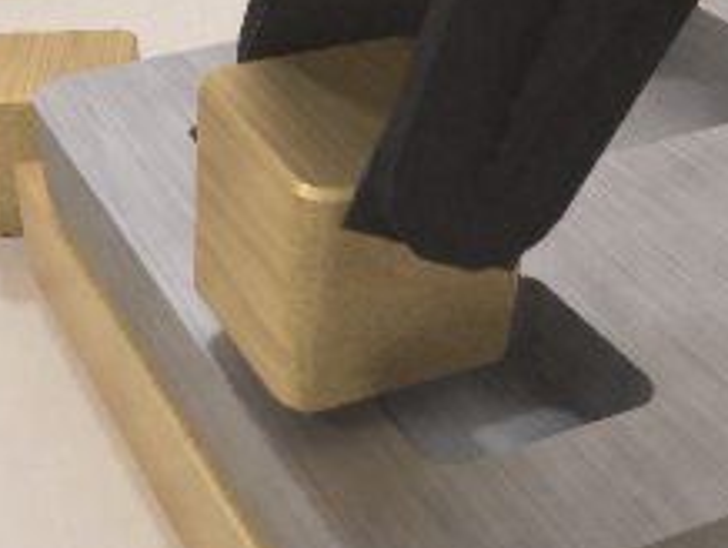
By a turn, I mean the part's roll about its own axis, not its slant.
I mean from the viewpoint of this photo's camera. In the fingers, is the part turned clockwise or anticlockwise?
Anticlockwise

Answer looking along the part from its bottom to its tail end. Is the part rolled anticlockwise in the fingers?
No

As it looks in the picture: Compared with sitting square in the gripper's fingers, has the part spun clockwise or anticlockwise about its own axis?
Anticlockwise

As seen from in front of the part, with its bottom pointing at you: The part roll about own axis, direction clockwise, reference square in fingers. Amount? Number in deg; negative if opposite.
3
